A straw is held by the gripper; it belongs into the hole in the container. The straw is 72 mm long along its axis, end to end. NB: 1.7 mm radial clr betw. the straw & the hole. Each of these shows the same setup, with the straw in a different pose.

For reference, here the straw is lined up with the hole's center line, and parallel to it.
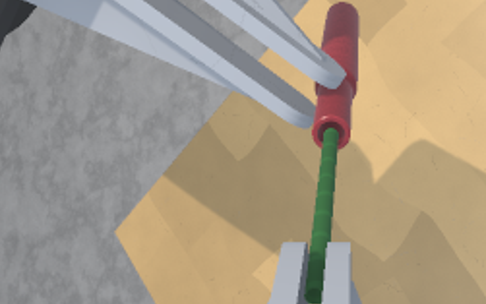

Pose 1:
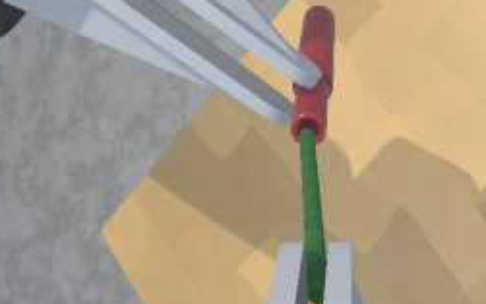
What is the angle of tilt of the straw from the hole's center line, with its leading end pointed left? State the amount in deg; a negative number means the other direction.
4
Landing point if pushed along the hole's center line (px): (308, 115)

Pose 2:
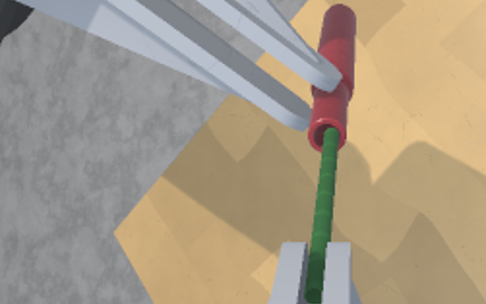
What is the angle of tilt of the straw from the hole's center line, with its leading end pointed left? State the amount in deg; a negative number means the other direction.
0
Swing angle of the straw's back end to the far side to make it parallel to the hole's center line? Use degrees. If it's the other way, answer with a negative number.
0
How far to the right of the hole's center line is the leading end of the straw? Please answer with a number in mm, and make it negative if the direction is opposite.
1.2
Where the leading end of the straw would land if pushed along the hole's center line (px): (331, 133)

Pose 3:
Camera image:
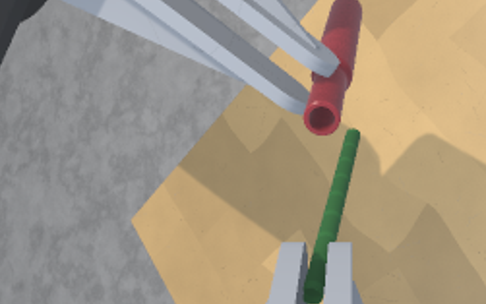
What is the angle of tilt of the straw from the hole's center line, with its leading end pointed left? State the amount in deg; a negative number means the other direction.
-3
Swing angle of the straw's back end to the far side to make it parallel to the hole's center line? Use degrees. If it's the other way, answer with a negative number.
-1
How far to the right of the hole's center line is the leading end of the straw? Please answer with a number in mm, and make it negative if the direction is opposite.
9.2
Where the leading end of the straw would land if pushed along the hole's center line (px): (354, 120)

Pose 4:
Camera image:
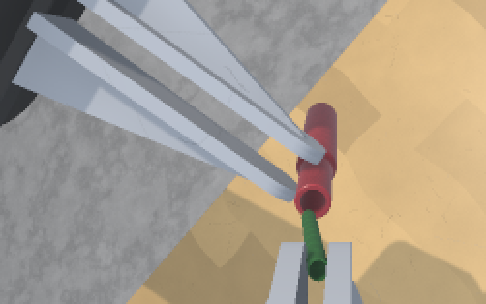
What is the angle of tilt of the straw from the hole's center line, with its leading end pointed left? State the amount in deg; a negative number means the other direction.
2
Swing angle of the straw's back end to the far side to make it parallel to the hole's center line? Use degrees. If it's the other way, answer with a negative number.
12
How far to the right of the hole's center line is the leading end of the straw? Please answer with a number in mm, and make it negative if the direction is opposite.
-0.8
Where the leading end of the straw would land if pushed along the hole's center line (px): (308, 213)

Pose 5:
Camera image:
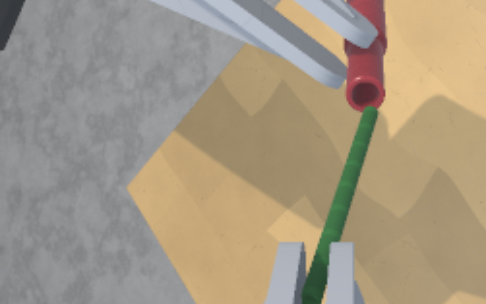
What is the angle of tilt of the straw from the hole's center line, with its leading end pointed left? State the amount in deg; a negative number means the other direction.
-9
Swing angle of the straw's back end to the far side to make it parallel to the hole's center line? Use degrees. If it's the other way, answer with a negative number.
-3
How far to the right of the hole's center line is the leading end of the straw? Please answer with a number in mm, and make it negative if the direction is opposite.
1.4
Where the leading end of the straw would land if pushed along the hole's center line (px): (370, 103)

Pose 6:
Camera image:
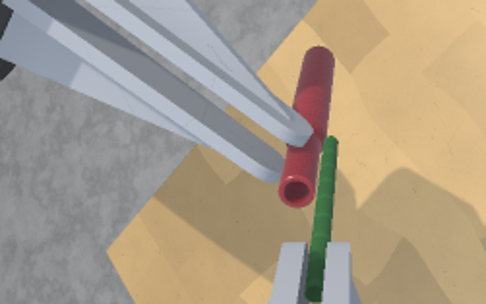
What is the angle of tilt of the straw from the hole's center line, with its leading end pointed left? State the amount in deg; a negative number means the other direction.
0
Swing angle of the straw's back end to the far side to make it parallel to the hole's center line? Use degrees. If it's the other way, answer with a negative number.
2
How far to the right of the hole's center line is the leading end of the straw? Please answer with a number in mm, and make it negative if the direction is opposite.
7.5
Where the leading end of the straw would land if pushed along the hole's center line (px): (331, 141)

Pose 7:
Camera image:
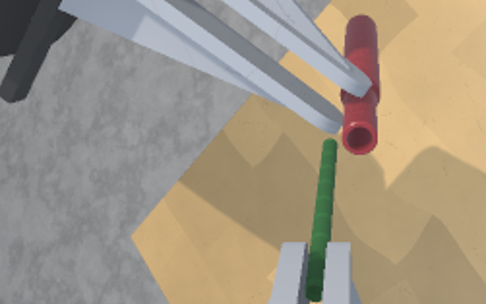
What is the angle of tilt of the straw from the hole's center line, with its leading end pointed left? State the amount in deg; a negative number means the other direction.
0
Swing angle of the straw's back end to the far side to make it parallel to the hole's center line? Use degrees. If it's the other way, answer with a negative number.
2
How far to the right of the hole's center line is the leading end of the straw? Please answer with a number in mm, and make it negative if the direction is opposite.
-8.2
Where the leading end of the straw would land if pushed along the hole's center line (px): (332, 127)
